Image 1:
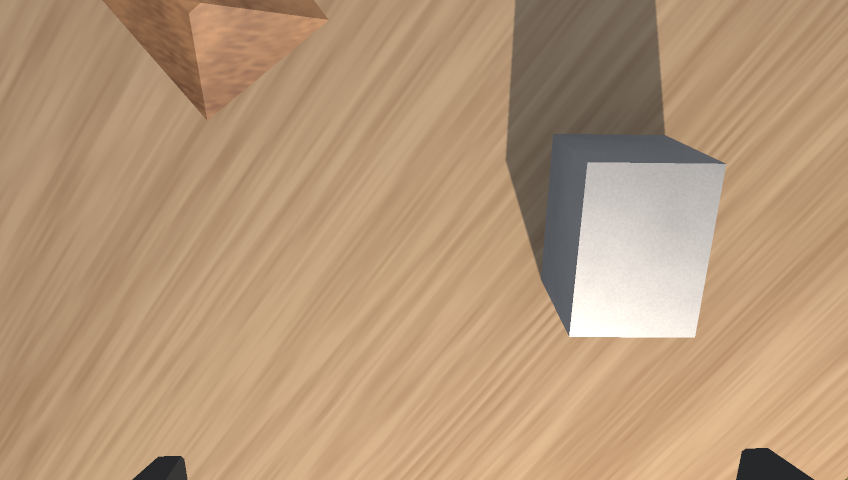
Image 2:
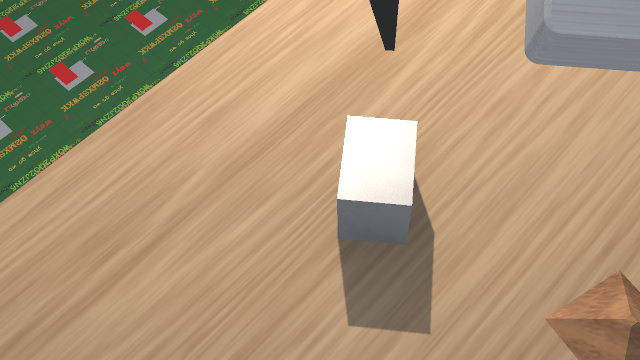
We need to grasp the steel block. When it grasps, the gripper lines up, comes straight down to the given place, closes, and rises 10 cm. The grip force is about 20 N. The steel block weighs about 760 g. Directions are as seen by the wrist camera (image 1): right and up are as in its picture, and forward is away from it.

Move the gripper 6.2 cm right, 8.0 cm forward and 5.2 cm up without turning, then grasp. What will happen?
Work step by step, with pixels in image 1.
Open fingertips: [471, 223] and [804, 221]
Their height above the table: 2.4 cm
Way in: clear.
The fingers overlap it by 2.1 cm from their tips.
Width at the pads: 3.8 cm
Once gripped, the pads press on it head-on.
Weight: about 760 g
Center of mass: [620, 229], 0.3 cm horizontally from the middle of where it's gripped
The pads can hold that.
Answer: It's held firmly, and lifts cleanly.

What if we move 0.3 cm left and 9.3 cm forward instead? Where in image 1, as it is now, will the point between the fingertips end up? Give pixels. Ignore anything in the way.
[439, 375]

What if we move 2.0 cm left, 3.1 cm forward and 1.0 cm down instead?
[376, 470]
